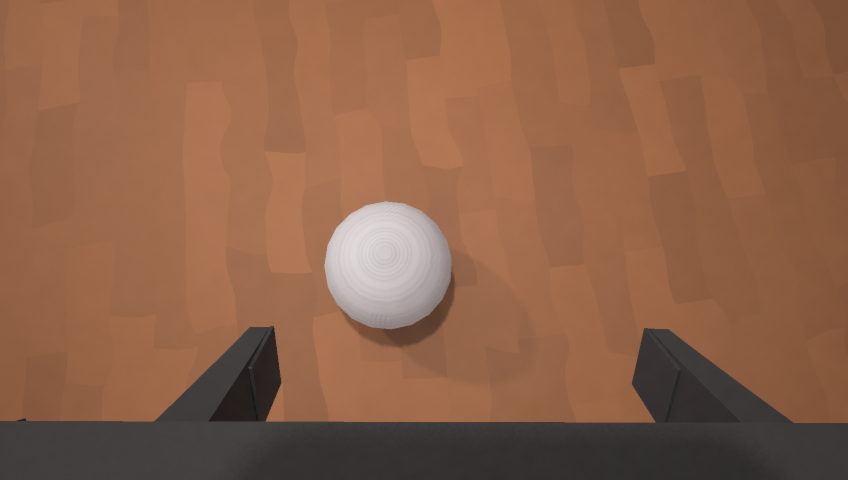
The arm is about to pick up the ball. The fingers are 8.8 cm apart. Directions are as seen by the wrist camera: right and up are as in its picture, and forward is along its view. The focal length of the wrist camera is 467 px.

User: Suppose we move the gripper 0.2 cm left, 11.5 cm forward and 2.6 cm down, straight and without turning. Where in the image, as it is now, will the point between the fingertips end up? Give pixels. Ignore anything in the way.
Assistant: [438, 350]

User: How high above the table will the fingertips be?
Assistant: 2.1 cm

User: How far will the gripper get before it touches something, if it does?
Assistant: All the way
